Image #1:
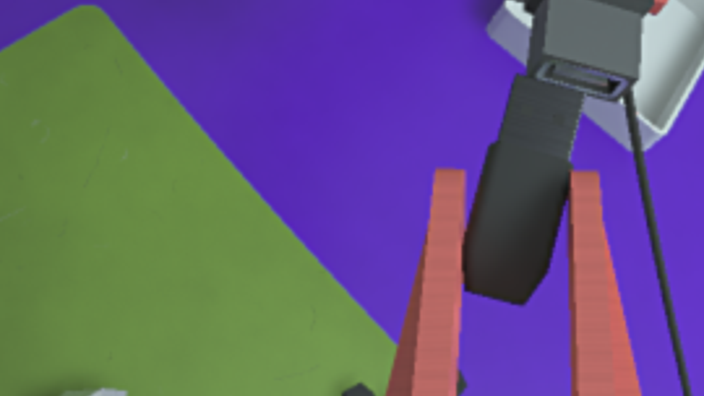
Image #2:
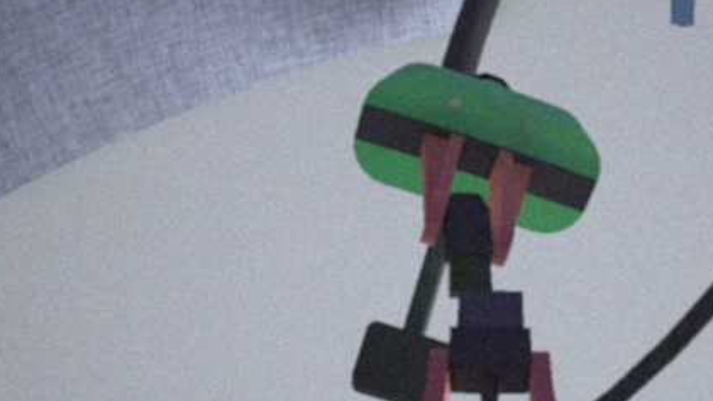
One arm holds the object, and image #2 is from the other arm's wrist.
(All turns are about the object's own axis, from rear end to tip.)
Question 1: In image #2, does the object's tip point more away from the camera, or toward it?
toward

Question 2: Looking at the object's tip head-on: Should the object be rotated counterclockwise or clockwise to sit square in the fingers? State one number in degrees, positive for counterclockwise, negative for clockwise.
-7.1
